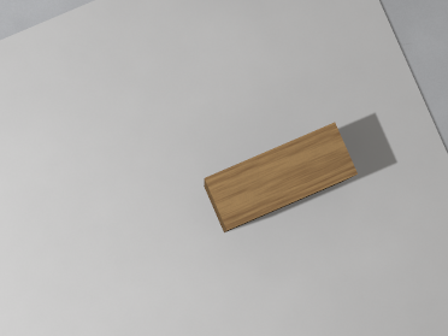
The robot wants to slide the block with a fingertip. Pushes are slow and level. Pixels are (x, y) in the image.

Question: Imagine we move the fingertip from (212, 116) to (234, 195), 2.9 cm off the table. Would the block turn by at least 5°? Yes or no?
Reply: Yes
